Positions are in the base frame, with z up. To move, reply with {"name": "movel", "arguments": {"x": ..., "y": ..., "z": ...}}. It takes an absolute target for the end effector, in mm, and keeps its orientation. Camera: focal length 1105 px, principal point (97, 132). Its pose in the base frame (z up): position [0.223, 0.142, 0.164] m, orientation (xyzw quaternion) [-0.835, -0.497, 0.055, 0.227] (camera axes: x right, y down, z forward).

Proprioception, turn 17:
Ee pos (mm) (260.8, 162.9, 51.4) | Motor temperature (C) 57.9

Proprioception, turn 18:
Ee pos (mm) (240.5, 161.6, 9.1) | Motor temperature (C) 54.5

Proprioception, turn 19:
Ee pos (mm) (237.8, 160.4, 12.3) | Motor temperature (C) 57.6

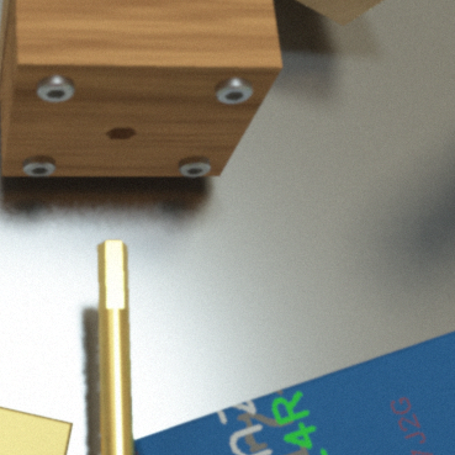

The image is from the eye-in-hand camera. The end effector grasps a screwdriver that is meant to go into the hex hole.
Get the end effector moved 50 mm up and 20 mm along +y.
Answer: {"name": "movel", "arguments": {"x": 237.8, "y": 180.4, "z": 62.3}}
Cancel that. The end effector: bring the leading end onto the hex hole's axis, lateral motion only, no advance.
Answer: {"name": "movel", "arguments": {"x": 238.9, "y": 162.5, "z": 12.6}}
